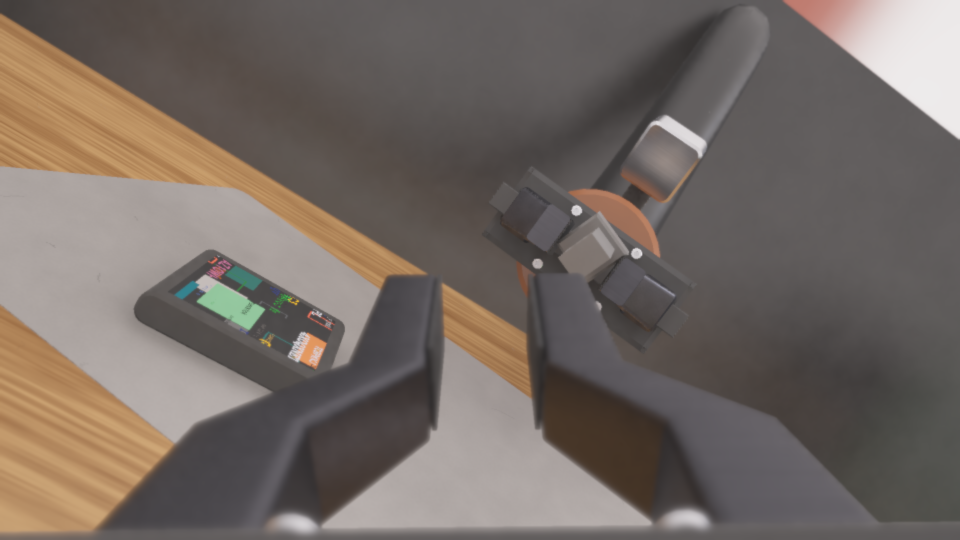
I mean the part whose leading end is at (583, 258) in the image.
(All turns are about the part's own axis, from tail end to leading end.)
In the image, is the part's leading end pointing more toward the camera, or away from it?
Toward
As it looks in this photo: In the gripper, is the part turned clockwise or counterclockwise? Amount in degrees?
18° clockwise
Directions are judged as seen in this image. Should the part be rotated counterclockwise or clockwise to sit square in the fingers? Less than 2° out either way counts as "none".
Counterclockwise
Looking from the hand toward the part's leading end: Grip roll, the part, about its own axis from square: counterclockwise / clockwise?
Counterclockwise
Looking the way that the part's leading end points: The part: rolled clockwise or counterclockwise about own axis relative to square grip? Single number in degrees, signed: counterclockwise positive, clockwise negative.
18
